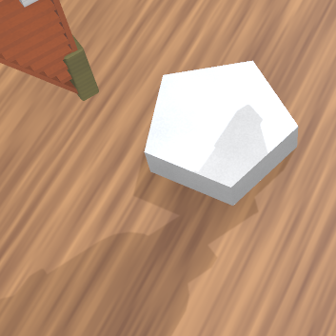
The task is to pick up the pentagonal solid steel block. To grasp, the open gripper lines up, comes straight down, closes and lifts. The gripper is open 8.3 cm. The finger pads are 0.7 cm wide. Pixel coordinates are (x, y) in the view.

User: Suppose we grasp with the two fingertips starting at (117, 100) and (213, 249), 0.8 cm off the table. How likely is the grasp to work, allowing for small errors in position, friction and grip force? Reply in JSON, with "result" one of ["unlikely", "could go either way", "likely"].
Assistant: {"result": "unlikely"}
